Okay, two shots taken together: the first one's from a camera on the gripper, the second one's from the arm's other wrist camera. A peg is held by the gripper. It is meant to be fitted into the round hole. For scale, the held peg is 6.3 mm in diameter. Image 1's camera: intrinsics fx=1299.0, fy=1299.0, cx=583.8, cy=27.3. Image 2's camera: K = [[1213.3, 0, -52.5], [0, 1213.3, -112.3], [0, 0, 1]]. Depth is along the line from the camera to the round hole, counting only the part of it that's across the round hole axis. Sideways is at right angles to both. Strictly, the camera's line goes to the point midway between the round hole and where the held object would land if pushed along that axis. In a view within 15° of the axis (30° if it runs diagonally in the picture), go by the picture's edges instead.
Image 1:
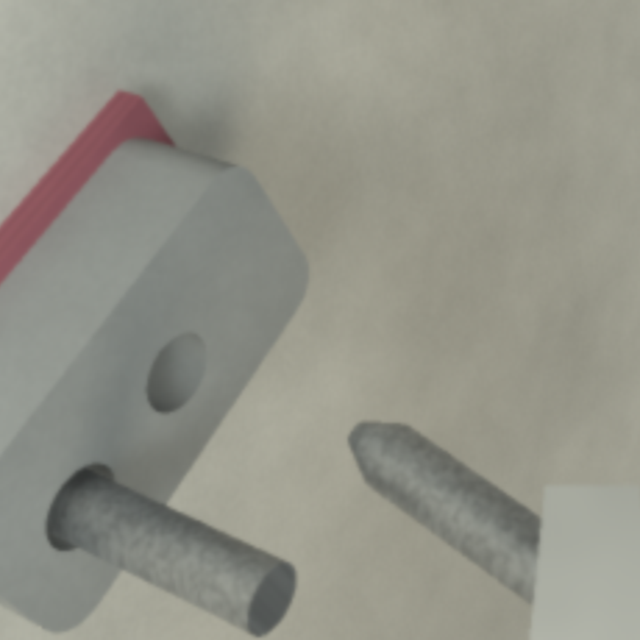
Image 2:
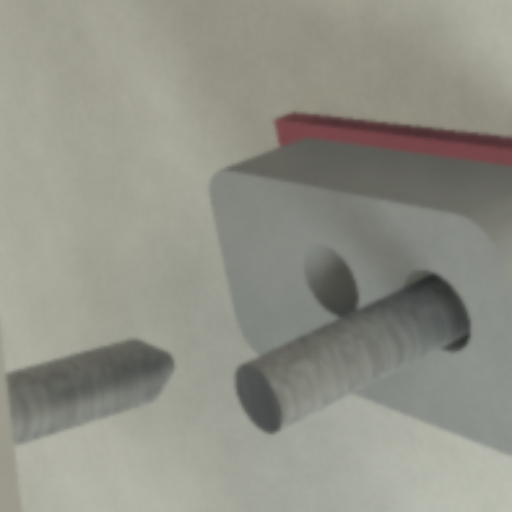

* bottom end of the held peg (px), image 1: [356, 432]
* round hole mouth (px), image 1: [177, 372]
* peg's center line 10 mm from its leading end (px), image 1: [439, 491]
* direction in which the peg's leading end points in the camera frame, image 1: [-0.82, -0.41, 0.39]
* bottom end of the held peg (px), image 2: [166, 363]
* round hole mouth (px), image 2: [330, 280]
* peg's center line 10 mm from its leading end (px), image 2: [94, 384]
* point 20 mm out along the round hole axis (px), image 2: [188, 344]
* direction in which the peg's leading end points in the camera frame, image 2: [0.82, 0.01, 0.57]
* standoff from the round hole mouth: 22.8 mm
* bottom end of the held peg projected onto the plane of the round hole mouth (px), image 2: [328, 289]
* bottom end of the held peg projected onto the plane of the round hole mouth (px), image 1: [176, 361]
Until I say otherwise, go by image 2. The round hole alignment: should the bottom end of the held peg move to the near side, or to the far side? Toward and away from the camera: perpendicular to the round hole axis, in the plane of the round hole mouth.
near side
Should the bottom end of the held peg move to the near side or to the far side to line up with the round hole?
near side
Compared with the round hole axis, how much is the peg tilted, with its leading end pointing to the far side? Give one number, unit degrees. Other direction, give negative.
13
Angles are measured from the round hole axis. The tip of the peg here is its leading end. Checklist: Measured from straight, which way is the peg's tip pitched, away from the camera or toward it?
The tip is pitched 13° away from the camera.
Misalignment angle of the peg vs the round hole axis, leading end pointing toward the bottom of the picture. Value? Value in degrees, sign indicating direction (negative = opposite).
6
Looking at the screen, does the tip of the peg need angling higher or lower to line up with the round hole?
Higher
